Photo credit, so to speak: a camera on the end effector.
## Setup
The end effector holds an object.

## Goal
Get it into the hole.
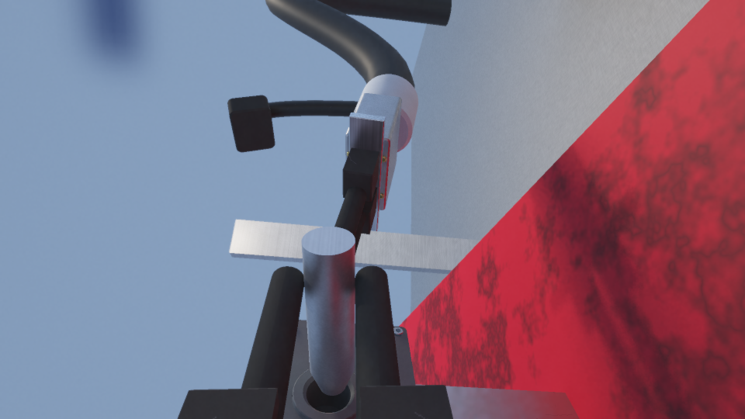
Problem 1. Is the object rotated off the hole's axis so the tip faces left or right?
right
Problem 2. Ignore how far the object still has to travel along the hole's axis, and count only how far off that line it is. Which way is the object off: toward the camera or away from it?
Away from the camera, 2.8 mm.
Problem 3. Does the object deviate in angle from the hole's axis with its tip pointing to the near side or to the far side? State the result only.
far side
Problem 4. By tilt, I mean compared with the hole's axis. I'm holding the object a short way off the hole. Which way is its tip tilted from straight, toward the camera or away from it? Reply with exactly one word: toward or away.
away
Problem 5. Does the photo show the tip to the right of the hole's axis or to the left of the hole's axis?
right
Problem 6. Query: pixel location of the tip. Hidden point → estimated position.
[332, 384]
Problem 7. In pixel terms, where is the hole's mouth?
[328, 391]
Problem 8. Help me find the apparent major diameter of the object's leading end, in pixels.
27
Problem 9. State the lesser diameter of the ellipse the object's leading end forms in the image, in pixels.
22
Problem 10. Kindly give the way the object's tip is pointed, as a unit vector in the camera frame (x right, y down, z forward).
[-0.02, 0.88, 0.47]
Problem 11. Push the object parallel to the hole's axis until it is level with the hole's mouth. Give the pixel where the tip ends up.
[332, 386]
